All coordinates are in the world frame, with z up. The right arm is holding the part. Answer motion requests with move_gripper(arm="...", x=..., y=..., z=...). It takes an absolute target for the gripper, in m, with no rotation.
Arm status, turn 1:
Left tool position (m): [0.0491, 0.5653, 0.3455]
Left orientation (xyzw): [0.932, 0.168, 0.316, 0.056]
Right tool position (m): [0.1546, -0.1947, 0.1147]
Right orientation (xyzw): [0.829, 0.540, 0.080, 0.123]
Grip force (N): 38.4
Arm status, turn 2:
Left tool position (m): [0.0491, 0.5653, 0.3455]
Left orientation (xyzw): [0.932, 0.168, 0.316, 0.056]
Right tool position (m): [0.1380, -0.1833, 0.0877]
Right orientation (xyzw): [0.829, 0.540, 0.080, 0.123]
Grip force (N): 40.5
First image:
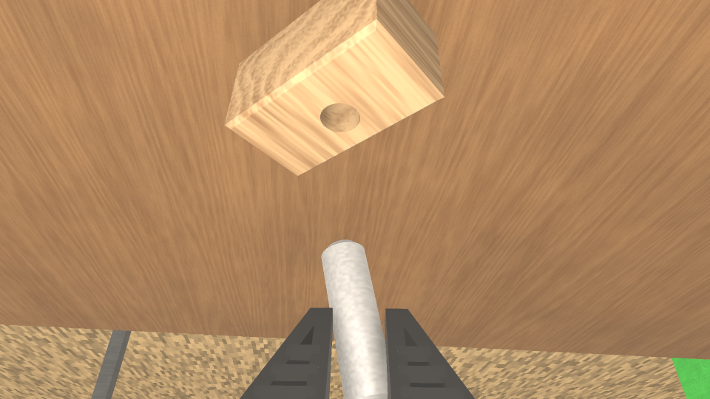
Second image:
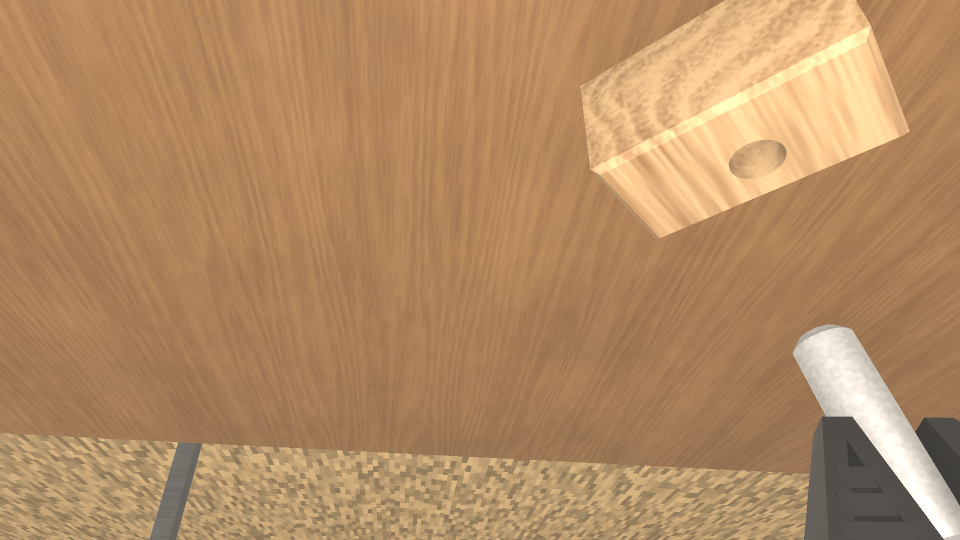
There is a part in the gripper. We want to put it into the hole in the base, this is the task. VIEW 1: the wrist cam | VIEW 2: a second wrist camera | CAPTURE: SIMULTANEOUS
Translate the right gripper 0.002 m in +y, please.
move_gripper(arm="right", x=0.1380, y=-0.1813, z=0.0877)

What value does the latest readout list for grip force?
40.5 N

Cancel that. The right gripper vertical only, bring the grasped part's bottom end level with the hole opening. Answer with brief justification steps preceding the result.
Now at [0.1380, -0.1833, 0.0877]
Move by [0.0000, 0.0000, -0.0407]
x: 0.1380 + 0.0000 = 0.1380
y: -0.1833 + 0.0000 = -0.1833
z: 0.0877 - 0.0407 = 0.0470
So: move_gripper(arm="right", x=0.1380, y=-0.1833, z=0.0470)
